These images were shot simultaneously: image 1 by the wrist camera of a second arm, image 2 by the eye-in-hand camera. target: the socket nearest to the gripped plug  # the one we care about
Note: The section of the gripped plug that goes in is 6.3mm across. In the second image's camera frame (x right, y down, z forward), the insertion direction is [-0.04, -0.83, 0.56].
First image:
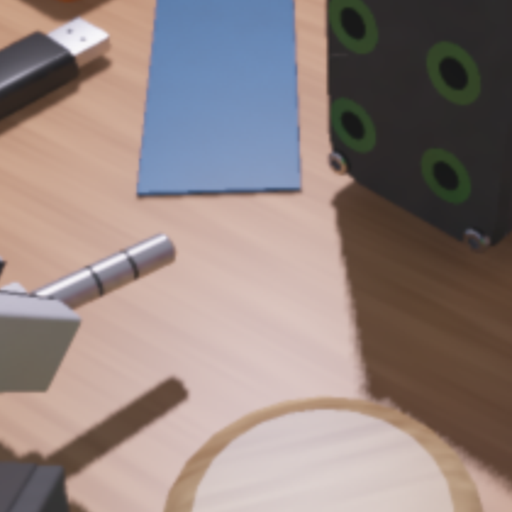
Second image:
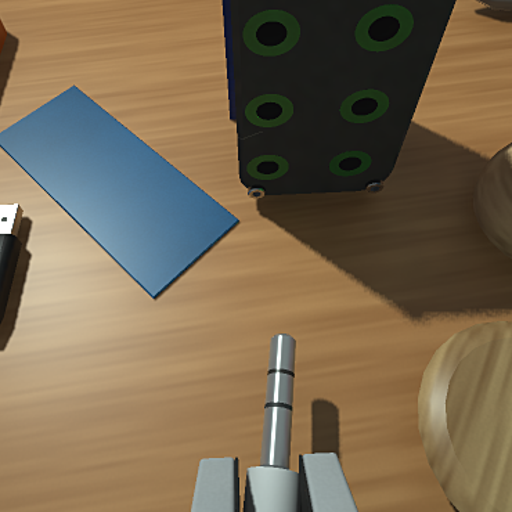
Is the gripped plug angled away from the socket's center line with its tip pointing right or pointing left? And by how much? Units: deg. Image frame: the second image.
right, 8°
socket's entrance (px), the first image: (352, 125)
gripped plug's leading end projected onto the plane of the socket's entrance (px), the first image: (353, 115)
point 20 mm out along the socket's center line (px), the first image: (290, 170)
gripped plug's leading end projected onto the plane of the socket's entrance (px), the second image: (268, 162)
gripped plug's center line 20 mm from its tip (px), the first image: (77, 289)
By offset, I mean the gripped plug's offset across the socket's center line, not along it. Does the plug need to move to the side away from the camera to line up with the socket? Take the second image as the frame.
Yes
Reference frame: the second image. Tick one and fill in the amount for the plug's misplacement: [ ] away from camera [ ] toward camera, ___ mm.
Toward camera, 2.7 mm
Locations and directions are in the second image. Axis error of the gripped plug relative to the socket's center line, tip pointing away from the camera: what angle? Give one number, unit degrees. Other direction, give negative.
5
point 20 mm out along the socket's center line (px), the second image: (272, 223)
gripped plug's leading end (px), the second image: (283, 336)
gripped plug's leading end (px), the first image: (169, 246)
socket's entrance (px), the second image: (267, 167)
